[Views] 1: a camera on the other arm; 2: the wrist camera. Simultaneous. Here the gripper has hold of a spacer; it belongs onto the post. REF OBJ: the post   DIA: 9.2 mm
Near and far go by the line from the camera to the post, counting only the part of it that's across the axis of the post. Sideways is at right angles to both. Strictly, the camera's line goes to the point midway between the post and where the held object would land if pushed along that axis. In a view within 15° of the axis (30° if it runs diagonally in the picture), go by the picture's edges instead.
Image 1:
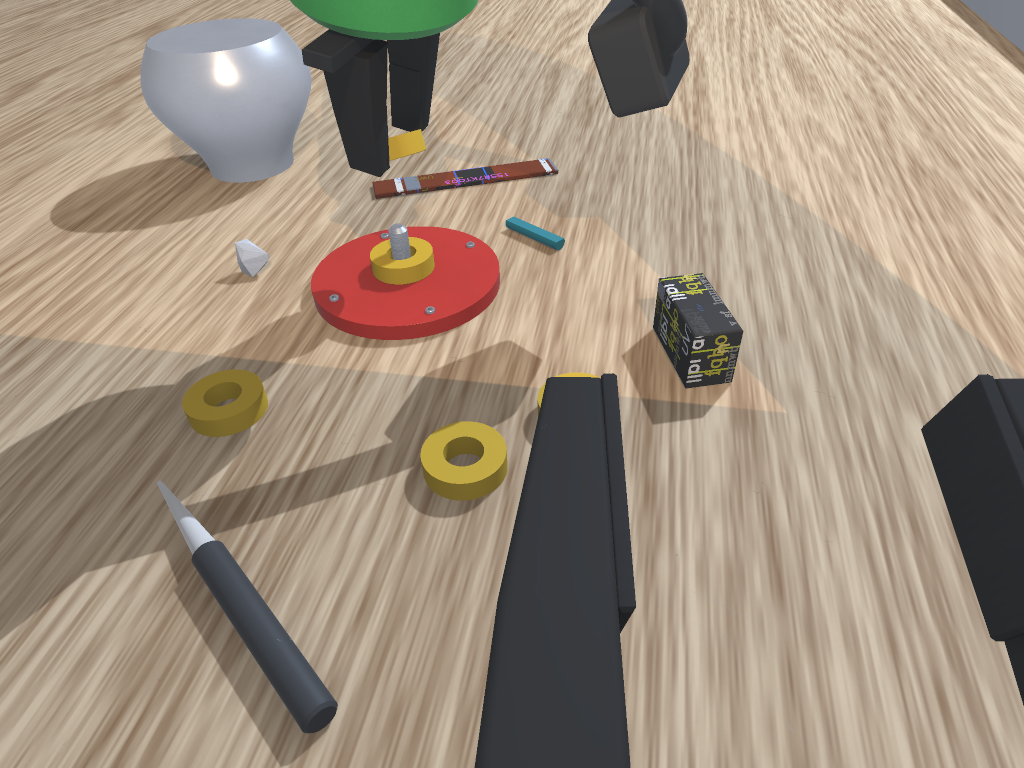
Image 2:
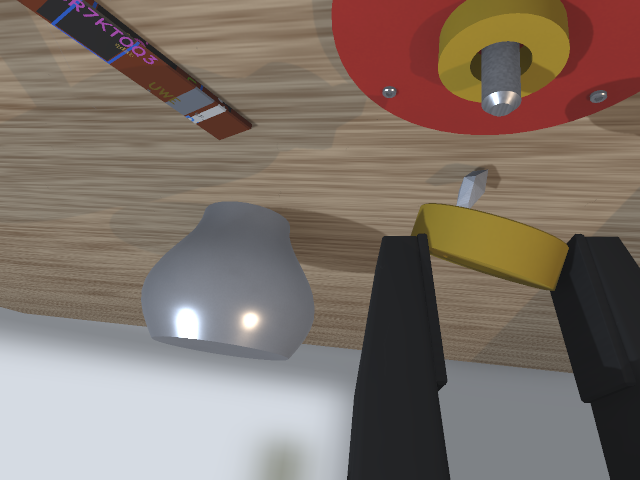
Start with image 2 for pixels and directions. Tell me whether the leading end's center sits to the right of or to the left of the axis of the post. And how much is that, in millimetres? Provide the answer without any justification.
left, 2 mm
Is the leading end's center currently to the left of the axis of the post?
yes
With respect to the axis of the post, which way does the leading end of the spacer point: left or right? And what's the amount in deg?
right, 18°
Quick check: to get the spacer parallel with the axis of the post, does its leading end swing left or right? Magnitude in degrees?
left, 18°
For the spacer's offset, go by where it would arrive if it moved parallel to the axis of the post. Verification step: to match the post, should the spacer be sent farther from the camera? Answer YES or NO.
YES
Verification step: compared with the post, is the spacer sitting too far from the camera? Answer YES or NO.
NO
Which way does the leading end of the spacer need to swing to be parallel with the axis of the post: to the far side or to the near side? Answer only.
far side
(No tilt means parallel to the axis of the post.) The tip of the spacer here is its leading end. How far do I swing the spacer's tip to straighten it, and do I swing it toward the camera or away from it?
14°, away from the camera
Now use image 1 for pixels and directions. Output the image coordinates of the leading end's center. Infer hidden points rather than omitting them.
[393, 158]
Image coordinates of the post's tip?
[397, 225]
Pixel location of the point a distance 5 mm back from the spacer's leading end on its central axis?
[390, 147]
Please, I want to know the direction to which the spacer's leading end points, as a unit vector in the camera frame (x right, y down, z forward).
[0.25, 0.90, 0.36]
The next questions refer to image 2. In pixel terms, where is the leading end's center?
[490, 226]
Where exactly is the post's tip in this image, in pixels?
[501, 109]
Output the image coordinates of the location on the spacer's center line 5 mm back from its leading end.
[483, 248]
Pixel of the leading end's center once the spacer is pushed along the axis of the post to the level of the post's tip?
[490, 104]
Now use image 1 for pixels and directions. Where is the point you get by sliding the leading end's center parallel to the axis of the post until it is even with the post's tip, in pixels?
[403, 223]
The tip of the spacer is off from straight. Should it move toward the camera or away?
away
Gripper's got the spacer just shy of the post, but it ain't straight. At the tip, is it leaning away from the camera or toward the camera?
Toward
